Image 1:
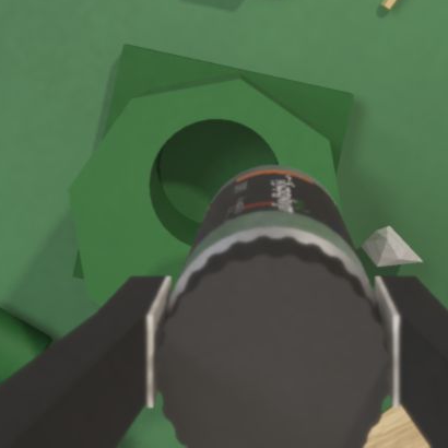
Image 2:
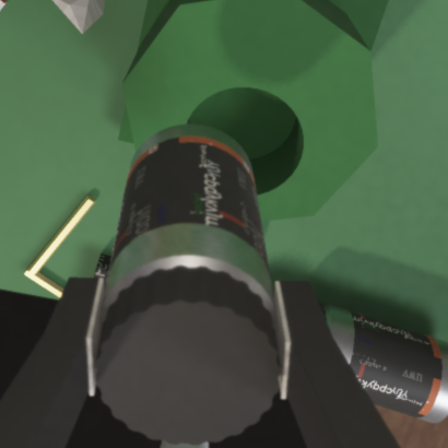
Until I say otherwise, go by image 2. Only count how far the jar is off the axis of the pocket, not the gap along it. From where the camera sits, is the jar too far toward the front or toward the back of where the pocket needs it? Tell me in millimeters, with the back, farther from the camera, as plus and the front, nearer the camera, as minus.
-5.8 mm
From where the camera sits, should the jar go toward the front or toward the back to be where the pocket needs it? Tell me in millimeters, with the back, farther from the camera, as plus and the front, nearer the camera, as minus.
+5.8 mm
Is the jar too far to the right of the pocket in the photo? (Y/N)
N
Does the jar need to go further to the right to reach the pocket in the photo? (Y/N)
Y
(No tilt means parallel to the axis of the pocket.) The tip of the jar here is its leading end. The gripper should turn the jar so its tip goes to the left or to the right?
So the tip goes to the right.
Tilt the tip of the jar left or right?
Right
